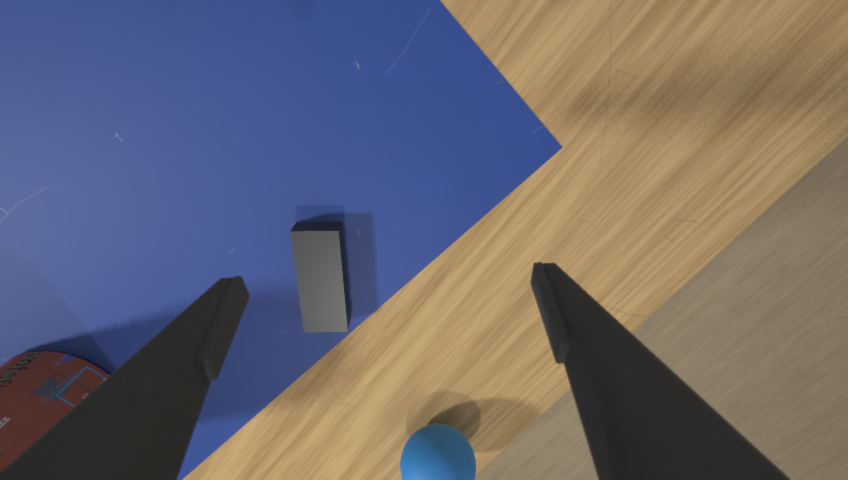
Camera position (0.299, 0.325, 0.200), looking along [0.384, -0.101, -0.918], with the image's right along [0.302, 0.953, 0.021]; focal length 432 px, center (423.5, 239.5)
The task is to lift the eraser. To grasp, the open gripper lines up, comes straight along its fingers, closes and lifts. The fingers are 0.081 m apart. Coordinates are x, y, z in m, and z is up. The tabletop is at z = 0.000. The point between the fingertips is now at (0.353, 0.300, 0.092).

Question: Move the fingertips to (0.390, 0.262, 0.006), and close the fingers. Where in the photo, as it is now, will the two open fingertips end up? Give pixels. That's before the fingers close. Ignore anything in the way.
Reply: (271, 282) and (430, 275)

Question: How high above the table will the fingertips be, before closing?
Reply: 0.006 m

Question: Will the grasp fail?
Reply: No
